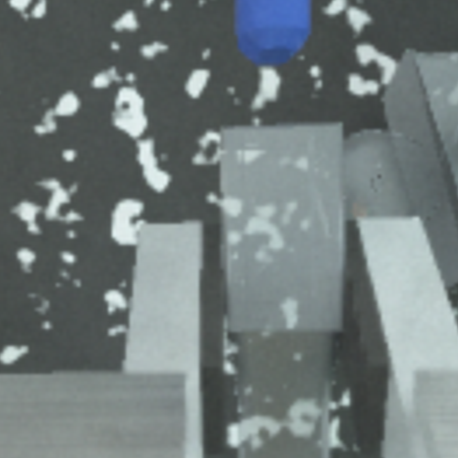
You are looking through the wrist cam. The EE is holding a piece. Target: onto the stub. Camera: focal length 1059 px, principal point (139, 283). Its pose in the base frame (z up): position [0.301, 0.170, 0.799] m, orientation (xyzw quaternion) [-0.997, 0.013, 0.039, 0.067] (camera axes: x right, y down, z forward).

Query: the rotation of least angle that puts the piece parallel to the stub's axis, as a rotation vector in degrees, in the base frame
[0, 0, 0]
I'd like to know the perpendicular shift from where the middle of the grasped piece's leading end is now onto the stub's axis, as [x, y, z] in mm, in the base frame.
[-0.4, -0.2, 1.7]
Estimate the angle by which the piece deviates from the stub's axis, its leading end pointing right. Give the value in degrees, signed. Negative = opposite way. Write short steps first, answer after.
Leading end at (277, 137)
30 mm back along its center line: (282, 396)
If it were straight, that would be at (282, 396)
The difference has a component of 0.0 px left
At about 8.76 px/mm, that's 0.0 / 8.76 = 0.0 mm
Its rear end leans asin(0.0 / 30) = 0° that way
So: 0
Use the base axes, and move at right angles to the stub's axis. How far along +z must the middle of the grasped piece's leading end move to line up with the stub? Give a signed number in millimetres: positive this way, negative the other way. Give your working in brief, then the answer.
Move right ≈ -0.3 mm, along [1.00, -0.02, 0.05]
Move farther from the camera ≈ -1.8 mm, along [0.05, 0.10, -0.99]
z: -0.3 × 0.05 + -1.8 × -0.99 = 1.8 mm
So: 1.8
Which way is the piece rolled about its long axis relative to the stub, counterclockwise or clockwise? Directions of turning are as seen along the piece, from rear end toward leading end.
Counterclockwise
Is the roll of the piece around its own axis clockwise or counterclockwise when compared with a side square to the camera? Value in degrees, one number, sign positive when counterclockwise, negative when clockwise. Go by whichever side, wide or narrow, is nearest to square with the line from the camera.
-3
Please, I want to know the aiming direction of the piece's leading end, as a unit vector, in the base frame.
[0.01, 1.00, 0.10]
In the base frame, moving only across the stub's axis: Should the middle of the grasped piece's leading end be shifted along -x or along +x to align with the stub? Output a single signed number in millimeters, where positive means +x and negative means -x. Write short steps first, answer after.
Move right ≈ -0.3 mm, along [1.00, -0.02, 0.05]
Move farther from the camera ≈ -1.8 mm, along [0.05, 0.10, -0.99]
x: -0.3 × 1.0 + -1.8 × 0.05 = -0.4 mm
So: -0.4
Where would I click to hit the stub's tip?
(272, 56)
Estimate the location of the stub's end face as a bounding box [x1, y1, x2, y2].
[254, 47, 291, 65]
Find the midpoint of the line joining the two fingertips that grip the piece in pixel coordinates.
(277, 264)
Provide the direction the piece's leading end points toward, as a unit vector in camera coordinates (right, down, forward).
[-0.02, -1.00, 0.04]
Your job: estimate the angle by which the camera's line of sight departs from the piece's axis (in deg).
80
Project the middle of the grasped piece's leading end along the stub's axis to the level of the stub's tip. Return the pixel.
(275, 60)
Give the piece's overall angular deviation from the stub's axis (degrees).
0
